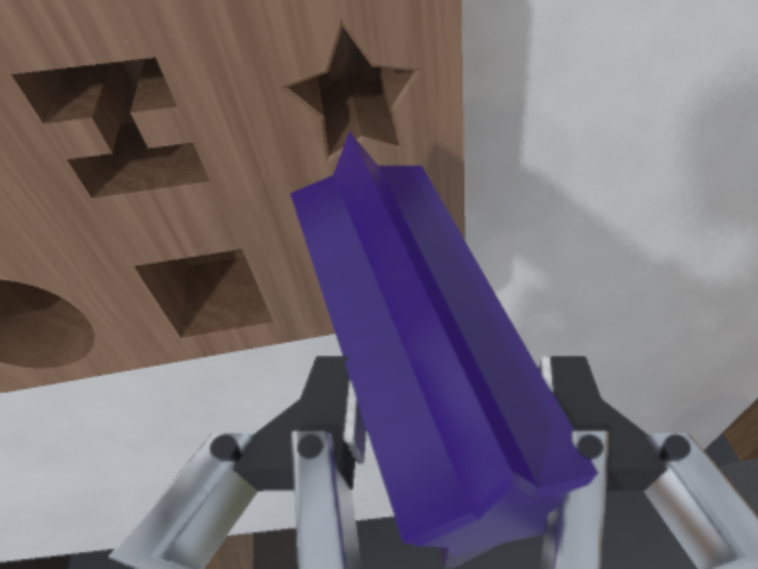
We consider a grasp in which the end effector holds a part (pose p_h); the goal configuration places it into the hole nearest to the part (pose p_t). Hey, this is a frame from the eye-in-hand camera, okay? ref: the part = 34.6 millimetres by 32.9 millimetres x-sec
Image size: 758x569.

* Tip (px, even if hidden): (359, 195)
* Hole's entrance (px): (356, 102)
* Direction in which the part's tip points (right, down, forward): [-0.35, -0.77, 0.53]
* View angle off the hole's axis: 25.0°
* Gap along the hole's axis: 37.4 mm
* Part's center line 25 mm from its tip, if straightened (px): (371, 255)
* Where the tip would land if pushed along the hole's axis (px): (345, 125)
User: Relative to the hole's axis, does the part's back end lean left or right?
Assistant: Right
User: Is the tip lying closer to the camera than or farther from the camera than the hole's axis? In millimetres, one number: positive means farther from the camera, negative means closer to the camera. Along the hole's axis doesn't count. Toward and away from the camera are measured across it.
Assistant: +6.0
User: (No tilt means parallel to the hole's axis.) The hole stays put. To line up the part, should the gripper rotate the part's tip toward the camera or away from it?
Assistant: Rotate the tip 1.9° away from the camera.
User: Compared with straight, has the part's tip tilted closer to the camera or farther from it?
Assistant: Closer to the camera.
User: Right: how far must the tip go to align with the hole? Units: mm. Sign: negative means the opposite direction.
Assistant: +4.6
